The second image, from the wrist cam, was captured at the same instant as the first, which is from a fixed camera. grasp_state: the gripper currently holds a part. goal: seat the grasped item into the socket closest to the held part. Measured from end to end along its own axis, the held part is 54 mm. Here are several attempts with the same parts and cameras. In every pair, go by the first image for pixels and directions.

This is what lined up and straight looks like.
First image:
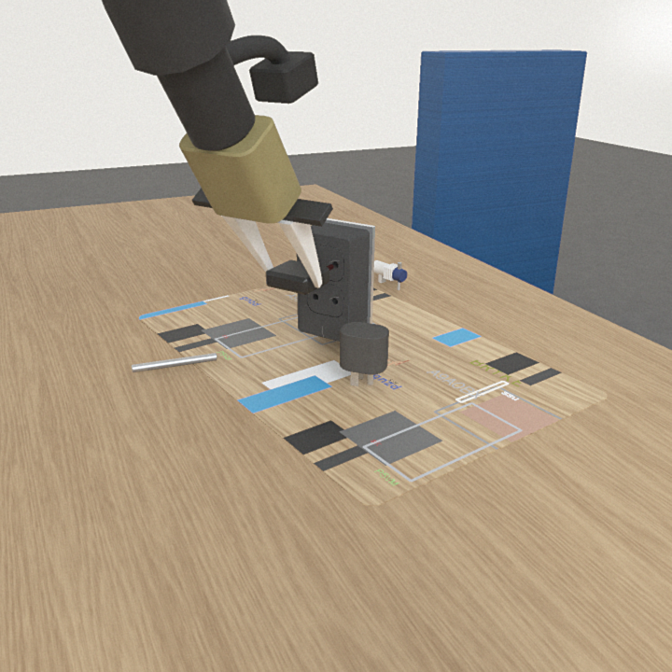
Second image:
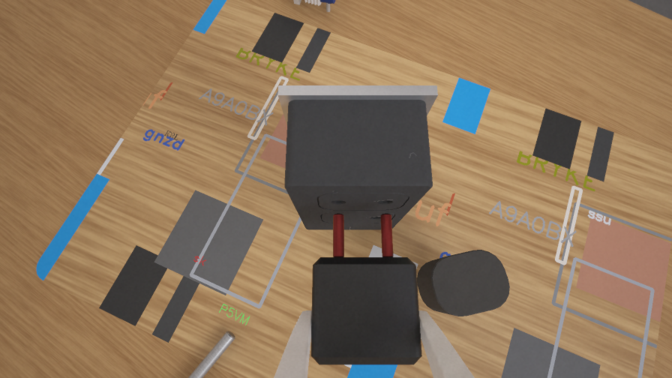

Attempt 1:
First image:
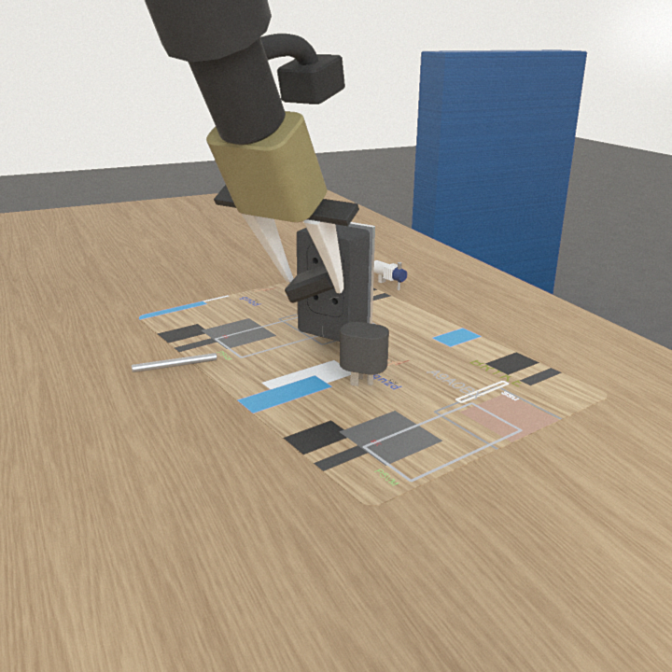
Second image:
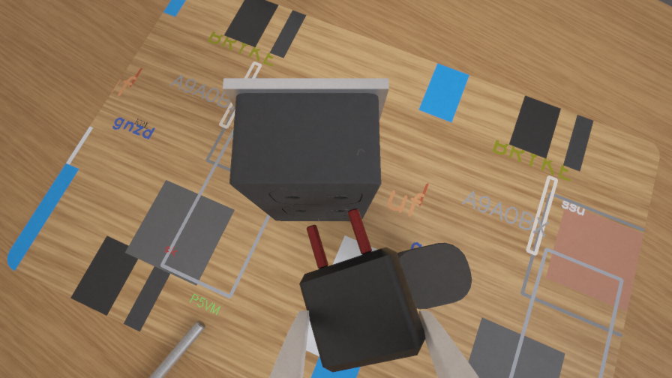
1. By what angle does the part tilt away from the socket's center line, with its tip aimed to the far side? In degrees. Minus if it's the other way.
15.1
